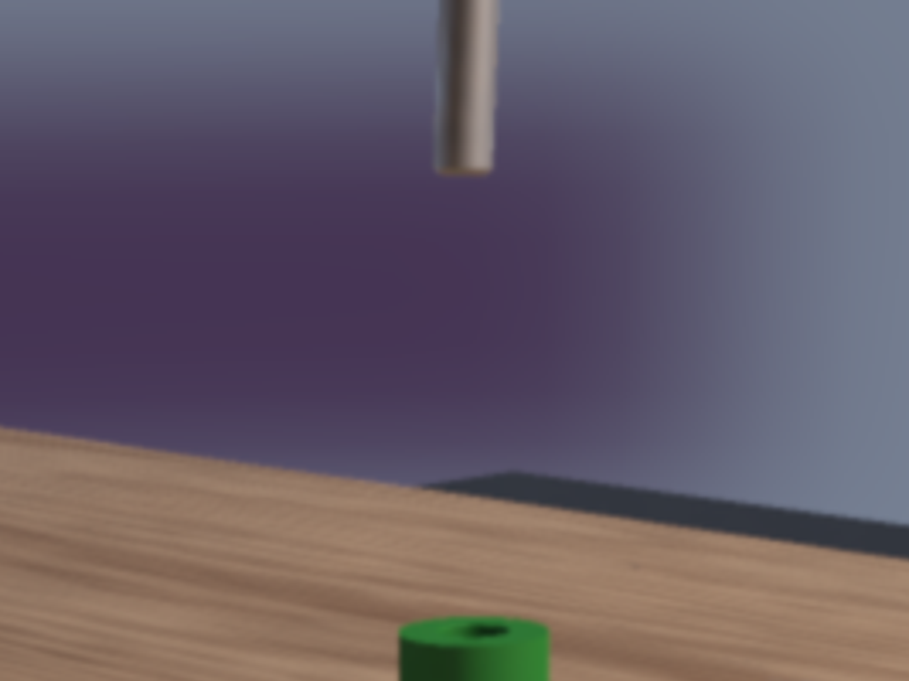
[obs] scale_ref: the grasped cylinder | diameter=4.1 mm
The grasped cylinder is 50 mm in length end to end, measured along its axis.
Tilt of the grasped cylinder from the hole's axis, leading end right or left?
Left

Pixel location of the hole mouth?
(473, 630)

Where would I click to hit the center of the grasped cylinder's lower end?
(462, 175)

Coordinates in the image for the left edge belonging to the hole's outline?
(438, 630)

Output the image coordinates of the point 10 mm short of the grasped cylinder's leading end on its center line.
(468, 23)

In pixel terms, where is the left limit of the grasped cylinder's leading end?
(439, 174)

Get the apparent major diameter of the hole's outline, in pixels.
70

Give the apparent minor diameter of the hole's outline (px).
14

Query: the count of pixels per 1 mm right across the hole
13.7

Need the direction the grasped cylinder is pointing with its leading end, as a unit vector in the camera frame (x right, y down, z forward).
[-0.03, 0.96, 0.28]

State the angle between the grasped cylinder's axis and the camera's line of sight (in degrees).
89.4

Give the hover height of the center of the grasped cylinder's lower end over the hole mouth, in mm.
32.0

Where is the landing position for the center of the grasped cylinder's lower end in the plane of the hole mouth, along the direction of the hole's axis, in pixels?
(465, 631)
